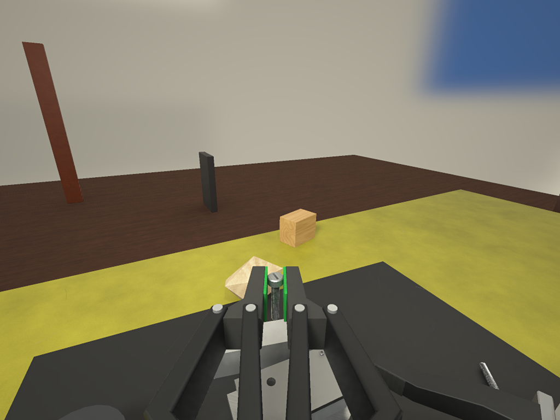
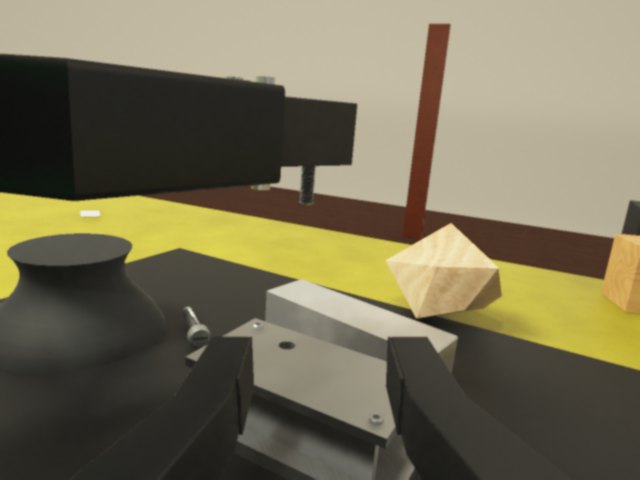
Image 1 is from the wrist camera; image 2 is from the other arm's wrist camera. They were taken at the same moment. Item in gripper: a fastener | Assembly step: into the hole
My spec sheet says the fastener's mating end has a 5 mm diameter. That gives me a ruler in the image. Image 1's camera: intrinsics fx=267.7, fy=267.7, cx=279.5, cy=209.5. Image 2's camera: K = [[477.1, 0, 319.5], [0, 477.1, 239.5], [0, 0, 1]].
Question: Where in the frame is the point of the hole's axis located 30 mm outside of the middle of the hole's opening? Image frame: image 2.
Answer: (292, 266)
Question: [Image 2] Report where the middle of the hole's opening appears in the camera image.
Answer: (287, 345)
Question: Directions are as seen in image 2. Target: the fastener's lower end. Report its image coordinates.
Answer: (306, 202)
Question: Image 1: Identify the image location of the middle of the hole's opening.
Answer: (271, 381)
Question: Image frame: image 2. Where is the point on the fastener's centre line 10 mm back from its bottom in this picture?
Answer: (308, 172)
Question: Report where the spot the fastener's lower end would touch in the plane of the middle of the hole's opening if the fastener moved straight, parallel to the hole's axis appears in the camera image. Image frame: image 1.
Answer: (274, 378)
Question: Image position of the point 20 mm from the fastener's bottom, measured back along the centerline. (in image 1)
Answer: (275, 290)
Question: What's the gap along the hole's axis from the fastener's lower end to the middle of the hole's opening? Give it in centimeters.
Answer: 5.26 cm
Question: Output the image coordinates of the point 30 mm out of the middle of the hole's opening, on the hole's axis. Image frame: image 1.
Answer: (271, 348)
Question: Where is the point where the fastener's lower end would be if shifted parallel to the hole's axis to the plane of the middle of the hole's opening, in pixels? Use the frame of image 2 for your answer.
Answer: (296, 346)
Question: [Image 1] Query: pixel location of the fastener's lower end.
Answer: (275, 317)
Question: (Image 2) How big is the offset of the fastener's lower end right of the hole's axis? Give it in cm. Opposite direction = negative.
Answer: 0.34
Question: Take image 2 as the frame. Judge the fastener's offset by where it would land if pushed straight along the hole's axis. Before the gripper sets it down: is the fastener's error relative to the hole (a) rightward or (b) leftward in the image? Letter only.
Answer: a
